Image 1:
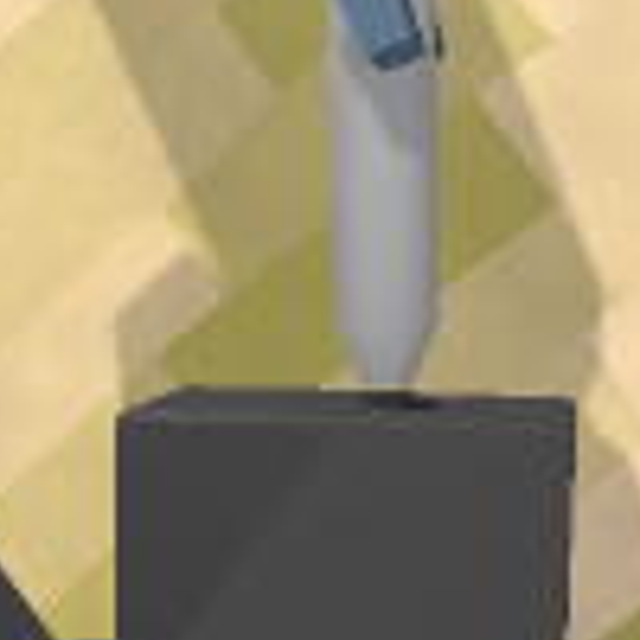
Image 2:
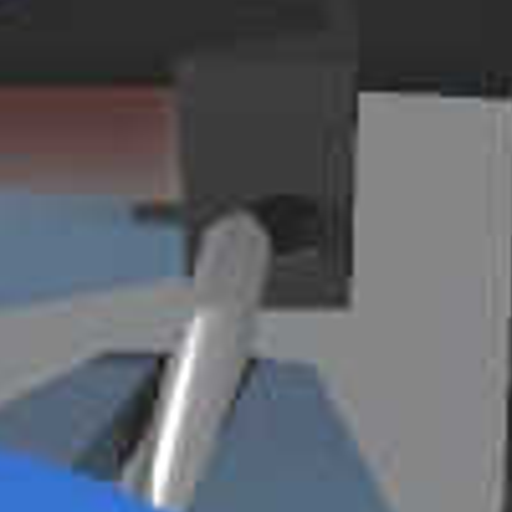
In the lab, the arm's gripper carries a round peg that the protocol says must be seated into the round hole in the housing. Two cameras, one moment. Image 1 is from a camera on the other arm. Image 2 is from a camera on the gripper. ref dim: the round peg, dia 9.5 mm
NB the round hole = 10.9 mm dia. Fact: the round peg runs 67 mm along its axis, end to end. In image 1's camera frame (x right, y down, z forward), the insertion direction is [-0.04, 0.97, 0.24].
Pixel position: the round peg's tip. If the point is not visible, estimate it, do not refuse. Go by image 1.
[388, 384]
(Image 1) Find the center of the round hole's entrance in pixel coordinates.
[418, 401]
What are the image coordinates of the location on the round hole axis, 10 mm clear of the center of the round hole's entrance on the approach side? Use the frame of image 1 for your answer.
[421, 297]
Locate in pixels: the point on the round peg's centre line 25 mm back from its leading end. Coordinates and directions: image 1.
[384, 113]
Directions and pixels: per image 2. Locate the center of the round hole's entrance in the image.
[284, 229]
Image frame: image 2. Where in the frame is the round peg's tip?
[243, 224]
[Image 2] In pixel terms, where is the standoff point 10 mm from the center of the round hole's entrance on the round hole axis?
[283, 269]
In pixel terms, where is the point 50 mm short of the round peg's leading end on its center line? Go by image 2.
[183, 461]
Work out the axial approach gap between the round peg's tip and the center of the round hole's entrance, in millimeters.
2 mm
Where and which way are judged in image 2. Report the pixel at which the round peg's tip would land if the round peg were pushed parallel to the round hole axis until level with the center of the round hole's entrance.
[243, 216]
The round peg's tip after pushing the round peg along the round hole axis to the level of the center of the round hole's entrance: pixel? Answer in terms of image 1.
[387, 407]
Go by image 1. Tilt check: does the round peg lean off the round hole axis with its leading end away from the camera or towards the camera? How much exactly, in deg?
away, 5 degrees
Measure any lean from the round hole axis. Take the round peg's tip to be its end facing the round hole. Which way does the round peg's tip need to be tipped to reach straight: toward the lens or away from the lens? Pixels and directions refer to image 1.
Toward the lens, by 5°.
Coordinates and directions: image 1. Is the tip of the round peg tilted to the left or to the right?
The tip is tilted to the right.
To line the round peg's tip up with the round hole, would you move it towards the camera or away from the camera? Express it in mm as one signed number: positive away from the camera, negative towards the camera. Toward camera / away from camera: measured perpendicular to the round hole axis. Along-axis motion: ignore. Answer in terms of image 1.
+6
